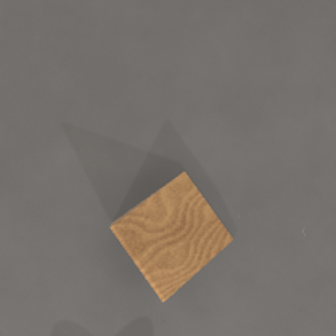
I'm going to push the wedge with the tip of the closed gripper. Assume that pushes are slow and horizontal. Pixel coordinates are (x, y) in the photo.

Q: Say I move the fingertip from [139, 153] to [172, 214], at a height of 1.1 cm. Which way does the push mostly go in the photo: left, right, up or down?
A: down

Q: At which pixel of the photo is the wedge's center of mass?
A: [163, 240]

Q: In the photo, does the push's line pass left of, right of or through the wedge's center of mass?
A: Right of it

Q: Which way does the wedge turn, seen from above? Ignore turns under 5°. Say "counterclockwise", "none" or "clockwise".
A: clockwise
